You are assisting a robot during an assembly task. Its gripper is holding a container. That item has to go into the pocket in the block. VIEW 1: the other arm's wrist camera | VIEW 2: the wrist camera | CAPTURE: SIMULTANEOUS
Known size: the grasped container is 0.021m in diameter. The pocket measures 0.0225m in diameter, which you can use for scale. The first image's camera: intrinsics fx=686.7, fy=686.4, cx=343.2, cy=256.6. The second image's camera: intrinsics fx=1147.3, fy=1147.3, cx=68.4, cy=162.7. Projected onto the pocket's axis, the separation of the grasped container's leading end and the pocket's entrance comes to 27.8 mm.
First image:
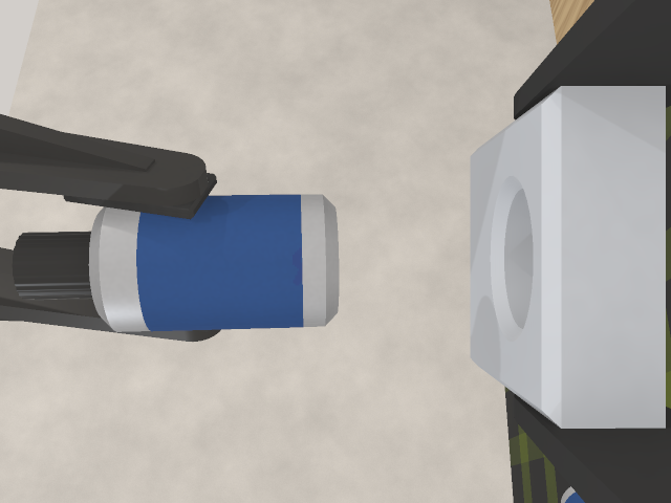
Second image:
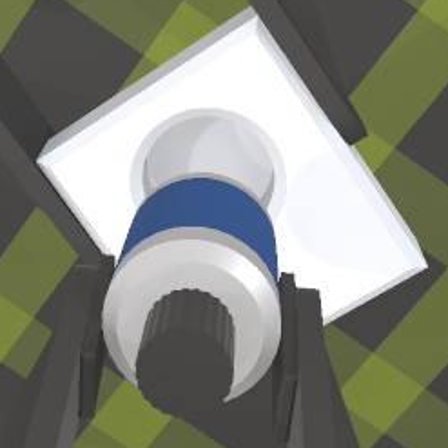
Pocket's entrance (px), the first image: (509, 258)
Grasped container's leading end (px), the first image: (335, 260)
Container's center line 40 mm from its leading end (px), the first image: (78, 265)
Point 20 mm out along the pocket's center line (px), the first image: (384, 258)
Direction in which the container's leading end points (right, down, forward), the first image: [1.00, -0.02, 0.07]
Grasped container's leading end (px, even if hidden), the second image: (202, 238)
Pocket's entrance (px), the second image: (207, 183)
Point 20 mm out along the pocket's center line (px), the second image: (204, 223)
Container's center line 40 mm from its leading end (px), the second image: (187, 344)
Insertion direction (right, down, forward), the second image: [0.14, -0.29, 0.95]
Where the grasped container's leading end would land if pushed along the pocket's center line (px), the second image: (207, 181)
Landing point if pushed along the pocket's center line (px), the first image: (509, 260)
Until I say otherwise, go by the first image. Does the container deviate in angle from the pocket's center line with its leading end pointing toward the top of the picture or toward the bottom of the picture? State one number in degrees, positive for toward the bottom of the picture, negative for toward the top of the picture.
-1
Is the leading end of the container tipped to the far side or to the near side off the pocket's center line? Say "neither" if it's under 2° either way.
Far side
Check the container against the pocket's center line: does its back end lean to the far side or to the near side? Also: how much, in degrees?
Near side, 3°
